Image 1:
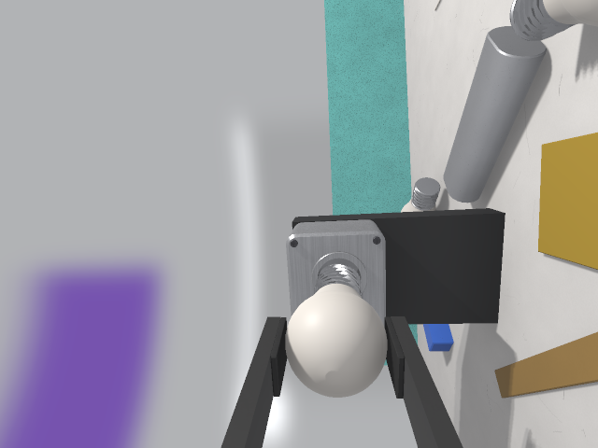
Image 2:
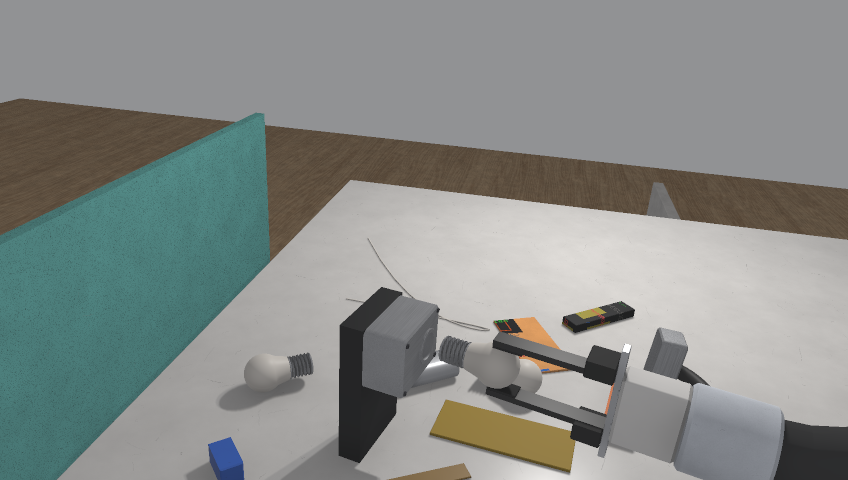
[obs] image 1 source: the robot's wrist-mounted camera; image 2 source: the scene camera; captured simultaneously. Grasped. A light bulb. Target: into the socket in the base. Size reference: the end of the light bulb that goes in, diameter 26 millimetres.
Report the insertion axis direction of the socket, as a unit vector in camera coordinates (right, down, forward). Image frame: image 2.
[-0.92, -0.21, 0.34]
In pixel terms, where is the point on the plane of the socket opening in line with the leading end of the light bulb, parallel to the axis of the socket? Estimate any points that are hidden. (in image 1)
[338, 274]
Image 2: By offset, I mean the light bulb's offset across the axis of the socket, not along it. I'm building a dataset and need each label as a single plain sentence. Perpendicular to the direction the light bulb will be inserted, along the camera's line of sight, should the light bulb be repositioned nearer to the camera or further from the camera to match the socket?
It should be repositioned nearer to the camera.
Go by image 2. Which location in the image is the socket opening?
[428, 346]
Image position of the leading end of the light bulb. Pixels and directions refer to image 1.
[338, 283]
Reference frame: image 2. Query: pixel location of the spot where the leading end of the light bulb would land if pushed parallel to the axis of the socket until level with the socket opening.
[429, 344]
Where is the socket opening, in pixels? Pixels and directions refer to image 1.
[339, 279]
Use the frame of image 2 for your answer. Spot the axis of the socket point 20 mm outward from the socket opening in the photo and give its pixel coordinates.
[447, 351]
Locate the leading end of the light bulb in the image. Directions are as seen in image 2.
[444, 348]
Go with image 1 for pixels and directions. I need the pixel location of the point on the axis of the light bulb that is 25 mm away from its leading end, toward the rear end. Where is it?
[337, 305]
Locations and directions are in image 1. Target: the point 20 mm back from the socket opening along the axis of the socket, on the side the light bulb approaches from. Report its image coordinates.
[339, 291]
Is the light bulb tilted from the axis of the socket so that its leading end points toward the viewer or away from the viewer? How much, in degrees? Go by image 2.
6 degrees away
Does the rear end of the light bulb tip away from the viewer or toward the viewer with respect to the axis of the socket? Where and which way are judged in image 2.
Toward
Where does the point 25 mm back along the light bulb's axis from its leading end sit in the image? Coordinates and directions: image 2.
[468, 355]
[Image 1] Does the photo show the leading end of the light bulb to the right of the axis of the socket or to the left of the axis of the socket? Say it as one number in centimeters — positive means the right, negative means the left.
-0.06
